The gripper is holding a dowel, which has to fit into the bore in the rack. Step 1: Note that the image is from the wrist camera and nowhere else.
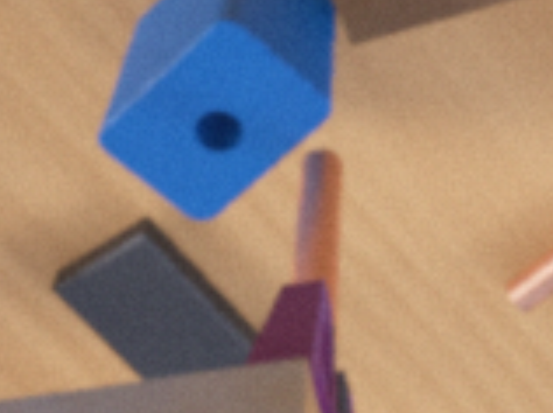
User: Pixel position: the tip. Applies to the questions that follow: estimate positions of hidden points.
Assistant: (322, 165)
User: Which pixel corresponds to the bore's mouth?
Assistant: (218, 131)
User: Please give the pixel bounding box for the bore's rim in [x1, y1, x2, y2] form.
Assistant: [194, 111, 243, 152]
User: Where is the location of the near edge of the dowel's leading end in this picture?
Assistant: (324, 148)
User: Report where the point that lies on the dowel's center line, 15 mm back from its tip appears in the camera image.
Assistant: (316, 251)
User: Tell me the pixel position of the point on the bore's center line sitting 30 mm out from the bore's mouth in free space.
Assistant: (183, 316)
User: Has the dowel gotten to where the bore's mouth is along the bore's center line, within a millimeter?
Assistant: Yes
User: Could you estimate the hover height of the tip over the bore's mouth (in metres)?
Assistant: 0.0002 m
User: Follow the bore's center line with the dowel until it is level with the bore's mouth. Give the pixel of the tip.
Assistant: (322, 164)
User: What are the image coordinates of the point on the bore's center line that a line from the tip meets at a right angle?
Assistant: (218, 132)
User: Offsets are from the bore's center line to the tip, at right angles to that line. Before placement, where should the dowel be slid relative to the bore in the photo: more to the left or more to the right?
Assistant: It should be slid more to the left.
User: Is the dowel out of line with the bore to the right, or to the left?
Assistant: right
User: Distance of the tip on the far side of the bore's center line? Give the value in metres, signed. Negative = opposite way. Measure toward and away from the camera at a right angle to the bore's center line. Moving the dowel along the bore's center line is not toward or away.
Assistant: 0.0029
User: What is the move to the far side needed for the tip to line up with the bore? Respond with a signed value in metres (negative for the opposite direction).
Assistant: -0.0029
